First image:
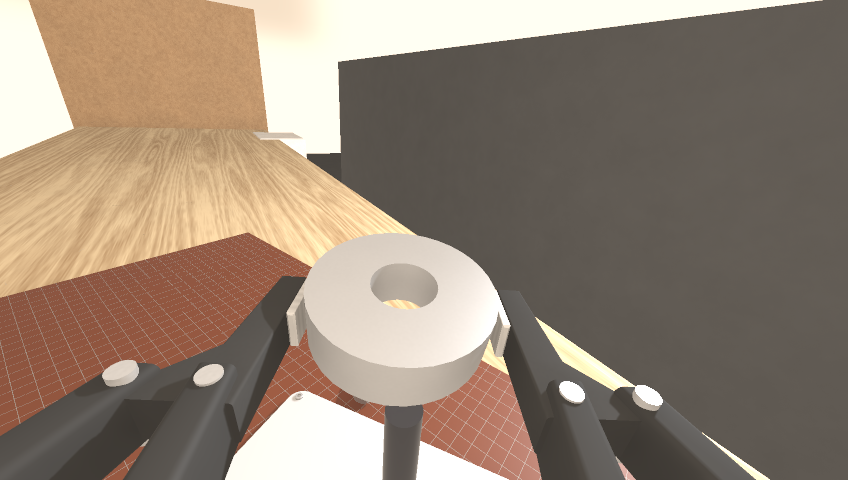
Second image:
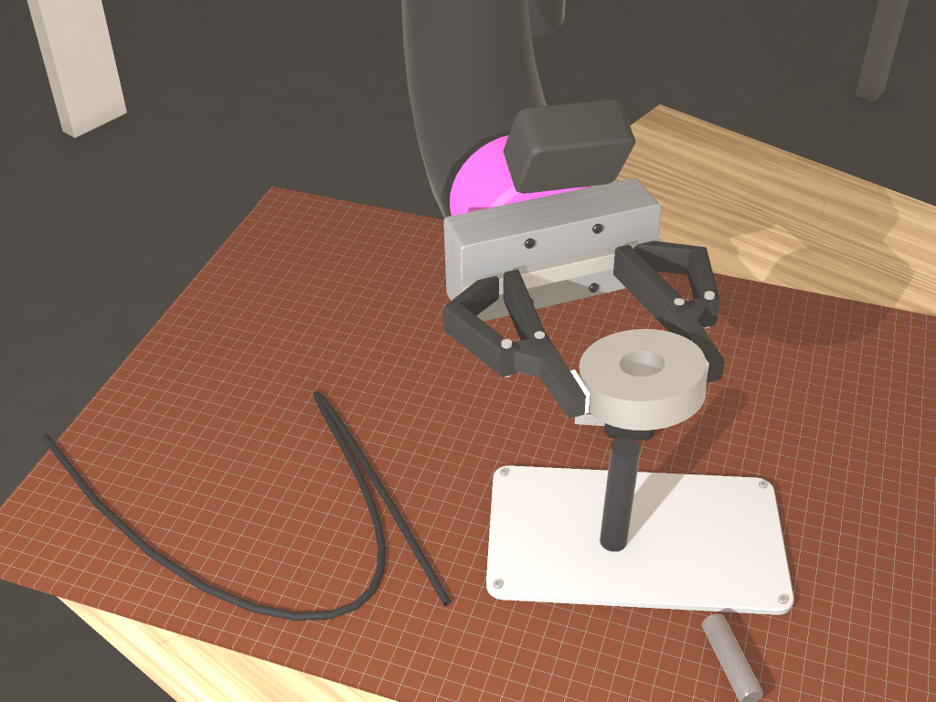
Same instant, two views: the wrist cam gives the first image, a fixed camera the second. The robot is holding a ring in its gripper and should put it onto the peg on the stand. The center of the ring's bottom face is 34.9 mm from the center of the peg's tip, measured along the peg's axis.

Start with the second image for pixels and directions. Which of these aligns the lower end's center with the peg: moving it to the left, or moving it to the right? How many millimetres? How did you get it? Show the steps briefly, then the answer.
Lower end at (643, 392), peg at (625, 447)
Gap along the axis ≈ 34.9 mm
Pushed straight on, it lands at (635, 449)
Its miss has a component of 9.3 px to the right
Scale that way ≈ 2.29 px/mm
Offset = 9.3 / 2.29 = 4.1 mm
Final answer: Left, 4.1 mm
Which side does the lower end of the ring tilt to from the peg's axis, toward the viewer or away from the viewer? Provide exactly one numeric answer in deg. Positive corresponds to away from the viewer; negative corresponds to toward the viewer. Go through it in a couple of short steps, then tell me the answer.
Lower end at (643, 392)
10 mm back along its center line: (642, 373)
If it were straight, that would be at (645, 375)
The difference has a component of 1.7 px away from the viewer
At about 1.62 px/mm, that's 1.7 / 1.62 = 1.0 mm
Its upper end leans asin(1.0 / 10) = 6° that way, so its lower end points toward the viewer
Final answer: -6
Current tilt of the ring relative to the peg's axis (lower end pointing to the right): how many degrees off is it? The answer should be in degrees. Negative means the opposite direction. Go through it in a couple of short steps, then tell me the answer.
Lower end at (643, 392)
10 mm back along its center line: (642, 373)
If it were straight, that would be at (645, 375)
The difference has a component of 3.3 px to the left
At about 2.44 px/mm, that's 3.3 / 2.44 = 1.4 mm
Its upper end leans asin(1.4 / 10) = 8° that way, so its lower end points to the right
Final answer: 8
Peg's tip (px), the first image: (404, 409)
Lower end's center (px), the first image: (399, 321)
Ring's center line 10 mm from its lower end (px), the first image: (402, 297)
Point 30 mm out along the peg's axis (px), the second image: (632, 399)
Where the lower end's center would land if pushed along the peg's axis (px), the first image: (394, 403)
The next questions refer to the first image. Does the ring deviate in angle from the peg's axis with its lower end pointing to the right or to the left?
Left
